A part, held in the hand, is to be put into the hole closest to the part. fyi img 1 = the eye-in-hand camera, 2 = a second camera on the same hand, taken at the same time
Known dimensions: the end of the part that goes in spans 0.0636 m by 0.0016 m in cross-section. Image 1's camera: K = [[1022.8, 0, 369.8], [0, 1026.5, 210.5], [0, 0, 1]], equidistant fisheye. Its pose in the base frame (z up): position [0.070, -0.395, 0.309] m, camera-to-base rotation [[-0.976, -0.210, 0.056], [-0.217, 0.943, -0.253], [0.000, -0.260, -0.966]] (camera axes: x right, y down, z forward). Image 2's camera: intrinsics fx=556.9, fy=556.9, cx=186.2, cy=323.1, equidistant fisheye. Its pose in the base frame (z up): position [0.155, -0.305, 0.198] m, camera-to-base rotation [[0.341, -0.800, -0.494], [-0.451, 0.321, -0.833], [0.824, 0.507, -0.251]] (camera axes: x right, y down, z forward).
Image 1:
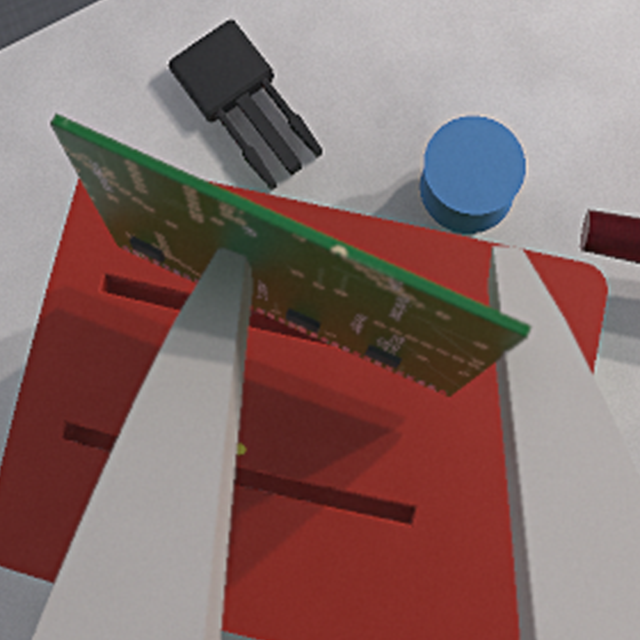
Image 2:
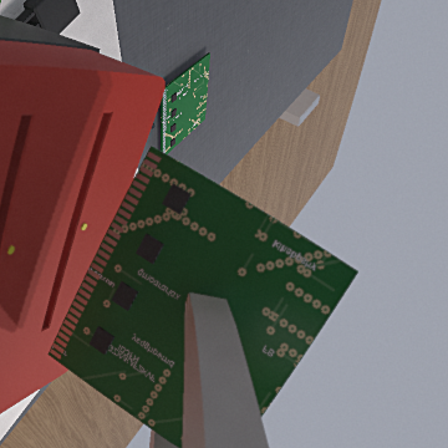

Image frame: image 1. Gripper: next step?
Swing the part's rear end 4.9 degrees left and 2.3 degrees down in the image, pivoting on its leading end. Twist it 11.0 degrees counterclockwise, as seen from its rear end. Move the part 3.1 mm left and 0.7 mm up in the image. Then slide it straight in.
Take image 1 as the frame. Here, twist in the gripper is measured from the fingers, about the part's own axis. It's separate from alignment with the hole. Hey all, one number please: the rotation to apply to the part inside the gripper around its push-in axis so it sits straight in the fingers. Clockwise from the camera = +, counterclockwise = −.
-23.5°
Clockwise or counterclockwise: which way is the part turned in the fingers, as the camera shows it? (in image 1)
clockwise
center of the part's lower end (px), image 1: [282, 318]
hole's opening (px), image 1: [270, 322]
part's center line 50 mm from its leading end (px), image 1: [283, 240]
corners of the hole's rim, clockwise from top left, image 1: [104, 274], [447, 352], [444, 370], [100, 291]
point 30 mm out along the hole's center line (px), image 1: [251, 292]
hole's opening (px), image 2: [72, 229]
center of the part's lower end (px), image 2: [95, 256]
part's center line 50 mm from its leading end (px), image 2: [258, 364]
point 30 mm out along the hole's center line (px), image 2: [165, 284]
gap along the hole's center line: 9.1 mm
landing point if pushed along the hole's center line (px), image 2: [69, 240]
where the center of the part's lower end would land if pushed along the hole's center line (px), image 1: [286, 326]
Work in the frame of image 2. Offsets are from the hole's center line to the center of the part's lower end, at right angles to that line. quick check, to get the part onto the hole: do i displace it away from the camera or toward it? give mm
toward the camera, 1.5 mm
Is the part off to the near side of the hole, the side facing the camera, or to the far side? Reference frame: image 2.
far
